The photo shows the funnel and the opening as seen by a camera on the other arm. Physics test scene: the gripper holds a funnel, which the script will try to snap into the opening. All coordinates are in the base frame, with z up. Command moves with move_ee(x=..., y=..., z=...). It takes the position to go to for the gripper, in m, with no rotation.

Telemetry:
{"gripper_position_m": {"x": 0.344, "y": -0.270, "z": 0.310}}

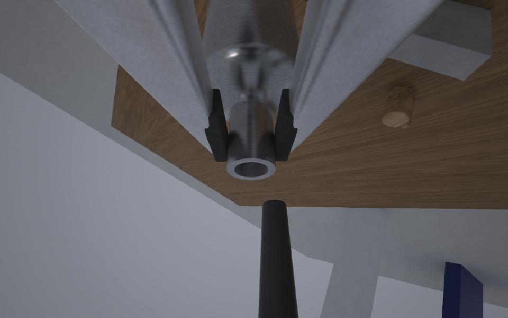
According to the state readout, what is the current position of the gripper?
{"x": 0.344, "y": -0.270, "z": 0.310}
